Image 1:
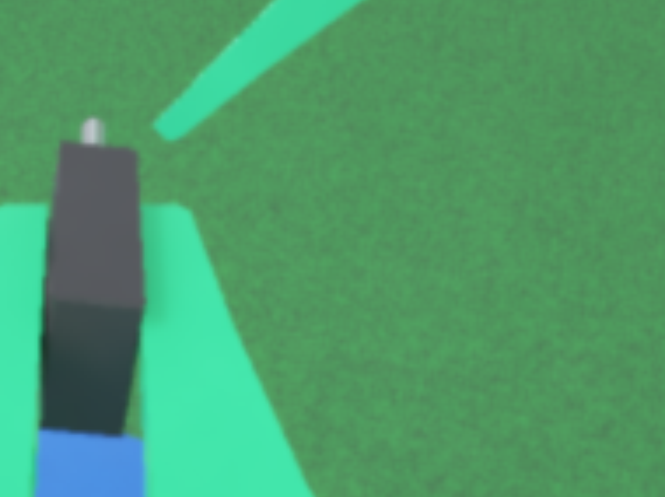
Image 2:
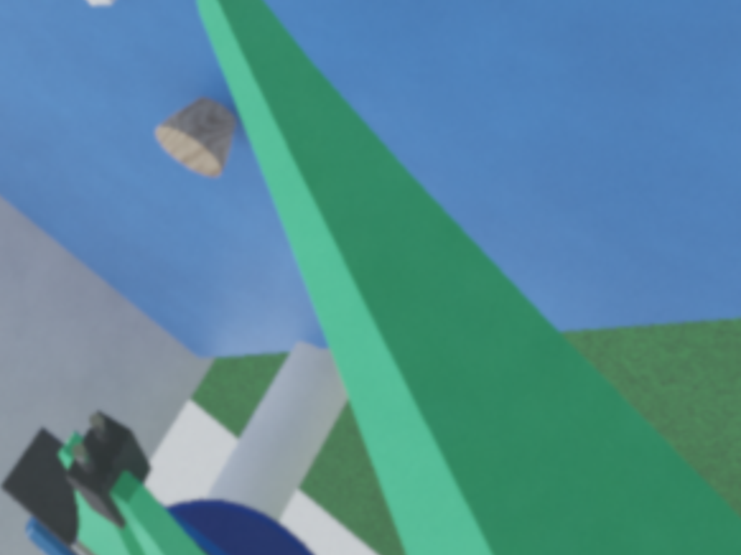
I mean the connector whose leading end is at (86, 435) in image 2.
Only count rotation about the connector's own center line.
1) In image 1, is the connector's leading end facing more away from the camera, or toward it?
Away
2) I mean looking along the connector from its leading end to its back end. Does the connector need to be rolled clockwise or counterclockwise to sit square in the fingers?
Clockwise
